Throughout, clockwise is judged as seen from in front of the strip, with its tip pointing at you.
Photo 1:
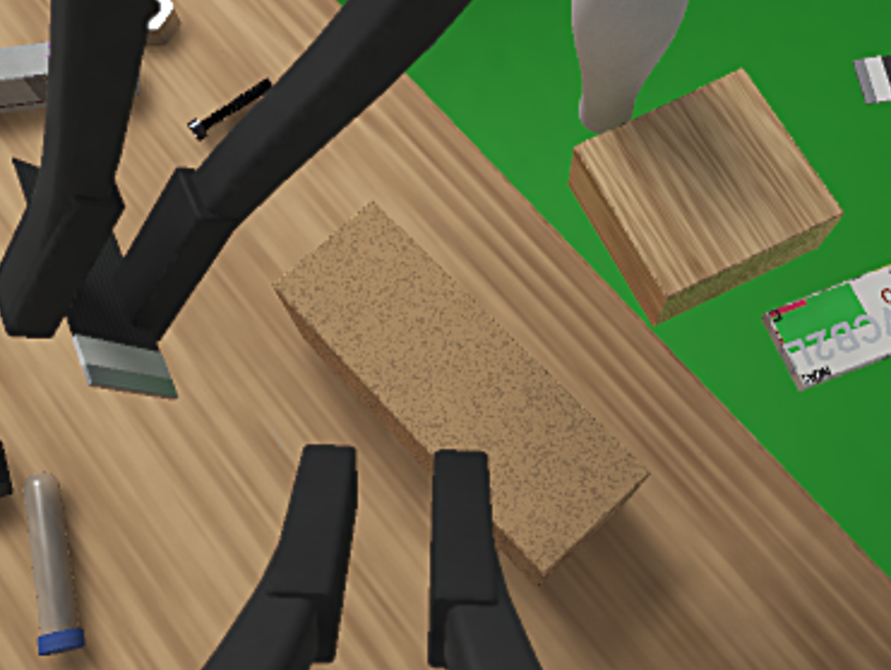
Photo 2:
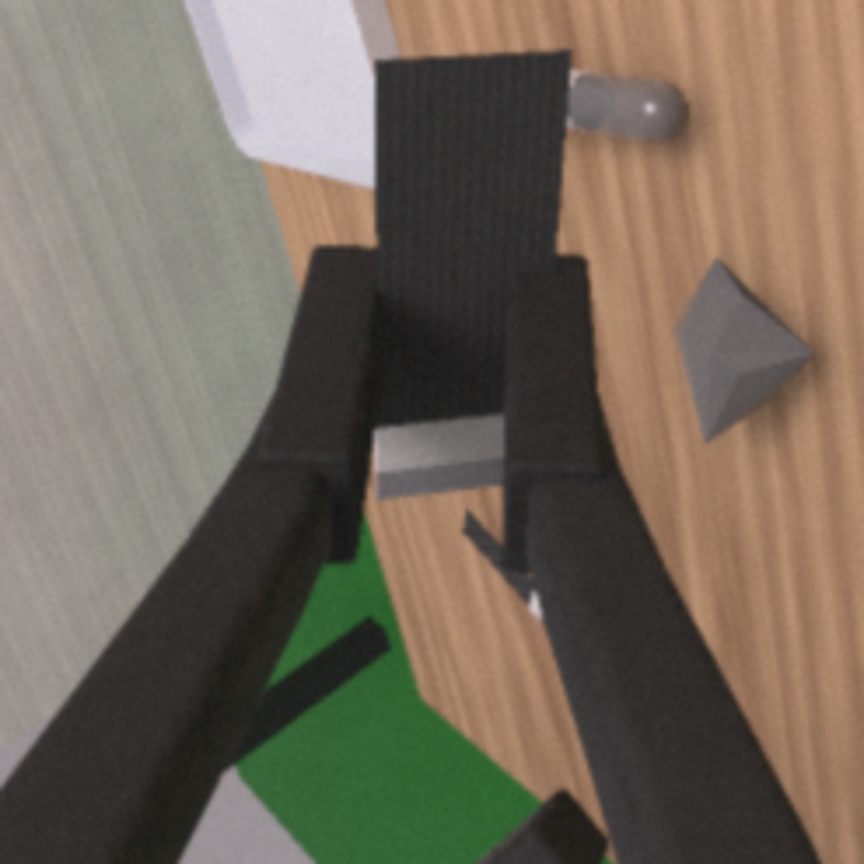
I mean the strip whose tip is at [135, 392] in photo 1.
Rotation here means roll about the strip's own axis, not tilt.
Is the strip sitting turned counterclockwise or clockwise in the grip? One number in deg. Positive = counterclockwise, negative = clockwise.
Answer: -13.5
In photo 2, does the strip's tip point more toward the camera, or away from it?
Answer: Away
